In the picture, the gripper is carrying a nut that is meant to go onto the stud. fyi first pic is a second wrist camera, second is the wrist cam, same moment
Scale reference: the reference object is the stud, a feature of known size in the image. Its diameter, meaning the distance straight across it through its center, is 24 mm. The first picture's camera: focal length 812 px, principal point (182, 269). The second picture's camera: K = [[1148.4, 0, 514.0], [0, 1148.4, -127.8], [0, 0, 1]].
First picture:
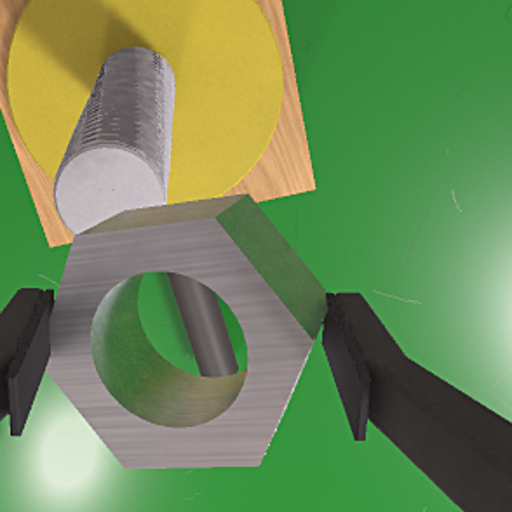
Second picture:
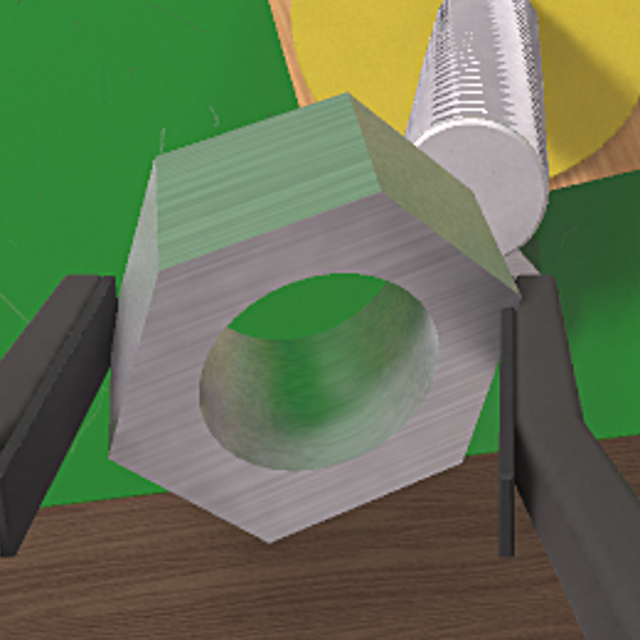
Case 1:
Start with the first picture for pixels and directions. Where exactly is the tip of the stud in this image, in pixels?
(108, 198)

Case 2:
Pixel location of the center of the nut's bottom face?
(205, 310)

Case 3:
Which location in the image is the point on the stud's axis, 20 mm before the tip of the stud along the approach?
(98, 239)

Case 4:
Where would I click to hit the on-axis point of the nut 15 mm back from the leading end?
(178, 339)

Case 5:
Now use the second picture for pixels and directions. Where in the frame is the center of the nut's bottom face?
(297, 253)

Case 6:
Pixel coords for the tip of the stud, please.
(471, 193)

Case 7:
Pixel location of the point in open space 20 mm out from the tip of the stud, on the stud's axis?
(465, 257)

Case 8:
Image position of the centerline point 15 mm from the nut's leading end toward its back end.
(315, 339)

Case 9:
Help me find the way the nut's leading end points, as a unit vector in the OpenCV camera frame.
[-0.30, -0.32, 0.90]

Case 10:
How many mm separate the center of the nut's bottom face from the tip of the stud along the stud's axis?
33 mm

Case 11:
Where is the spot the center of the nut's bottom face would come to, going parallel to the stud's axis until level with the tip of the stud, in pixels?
(339, 148)

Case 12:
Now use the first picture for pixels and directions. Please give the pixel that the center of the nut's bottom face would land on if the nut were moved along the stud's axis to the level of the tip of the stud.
(203, 230)

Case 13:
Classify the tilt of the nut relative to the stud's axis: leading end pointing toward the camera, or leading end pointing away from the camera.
Away

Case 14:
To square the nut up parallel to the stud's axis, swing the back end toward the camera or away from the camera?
Away

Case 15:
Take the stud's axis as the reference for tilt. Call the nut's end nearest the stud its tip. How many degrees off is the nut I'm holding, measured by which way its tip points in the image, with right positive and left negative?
18.5°

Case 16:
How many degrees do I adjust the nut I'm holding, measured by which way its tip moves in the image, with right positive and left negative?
-18.5°

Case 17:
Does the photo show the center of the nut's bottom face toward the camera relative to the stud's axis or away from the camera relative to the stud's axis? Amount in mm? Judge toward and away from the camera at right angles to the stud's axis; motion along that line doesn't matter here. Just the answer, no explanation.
5 mm away

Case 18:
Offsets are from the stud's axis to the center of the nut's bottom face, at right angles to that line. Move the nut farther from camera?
No

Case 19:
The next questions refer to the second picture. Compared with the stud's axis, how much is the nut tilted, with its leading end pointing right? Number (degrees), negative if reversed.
-19.6

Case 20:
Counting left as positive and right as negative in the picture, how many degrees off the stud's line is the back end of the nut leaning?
-19.6°
